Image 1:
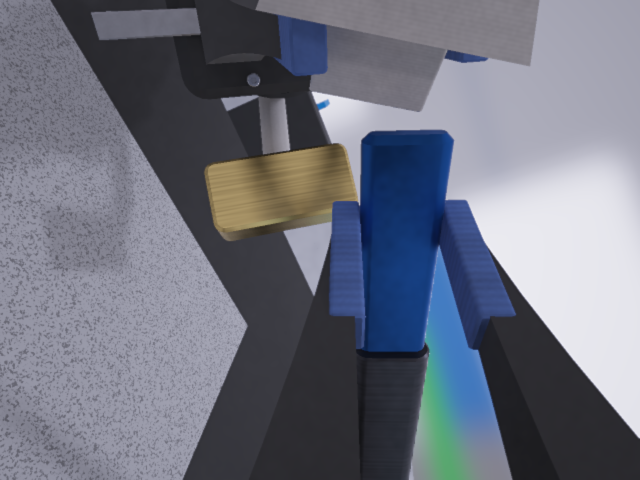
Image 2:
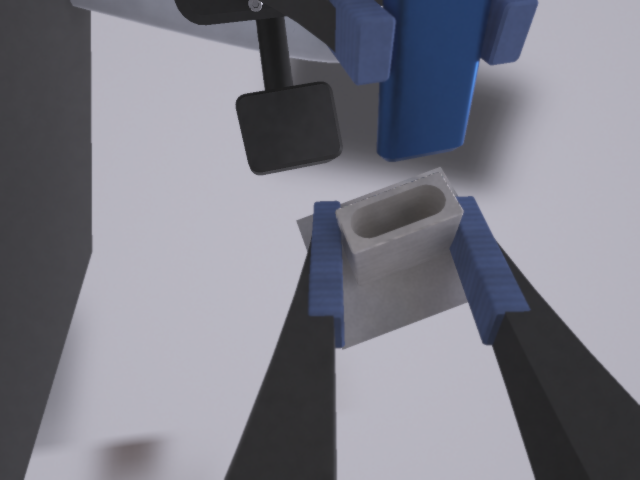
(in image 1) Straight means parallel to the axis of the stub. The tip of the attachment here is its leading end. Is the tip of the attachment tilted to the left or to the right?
The tip is tilted to the left.
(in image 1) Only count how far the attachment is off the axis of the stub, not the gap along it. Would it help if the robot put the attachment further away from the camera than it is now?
No
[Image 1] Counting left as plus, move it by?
-9 mm
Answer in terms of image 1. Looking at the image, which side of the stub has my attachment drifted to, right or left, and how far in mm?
Left, 9 mm
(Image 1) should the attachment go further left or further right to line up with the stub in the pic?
further right
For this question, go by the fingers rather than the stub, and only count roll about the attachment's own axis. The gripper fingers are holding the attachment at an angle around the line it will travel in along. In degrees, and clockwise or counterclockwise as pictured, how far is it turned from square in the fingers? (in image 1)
18 degrees, clockwise
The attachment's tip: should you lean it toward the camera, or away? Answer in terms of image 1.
toward
